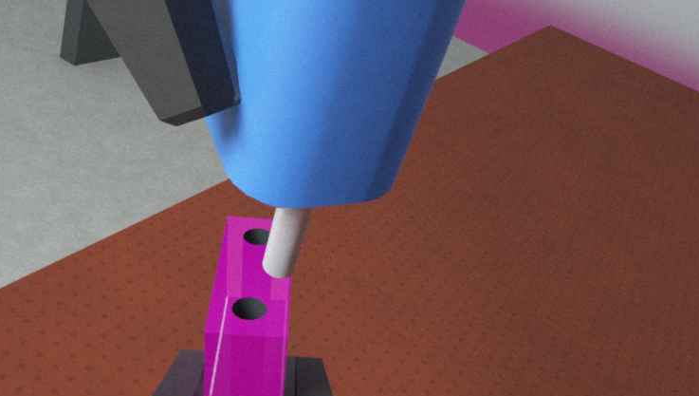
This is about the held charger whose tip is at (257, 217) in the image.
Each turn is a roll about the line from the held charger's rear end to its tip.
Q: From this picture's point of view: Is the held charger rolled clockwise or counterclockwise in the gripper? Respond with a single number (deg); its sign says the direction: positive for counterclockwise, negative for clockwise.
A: -30
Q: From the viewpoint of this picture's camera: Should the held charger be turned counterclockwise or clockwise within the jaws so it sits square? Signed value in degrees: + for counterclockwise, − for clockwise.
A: +30
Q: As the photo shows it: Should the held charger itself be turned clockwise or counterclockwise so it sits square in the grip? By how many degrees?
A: Counterclockwise, 30°
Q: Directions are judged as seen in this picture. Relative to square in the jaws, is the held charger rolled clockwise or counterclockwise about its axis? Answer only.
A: Clockwise
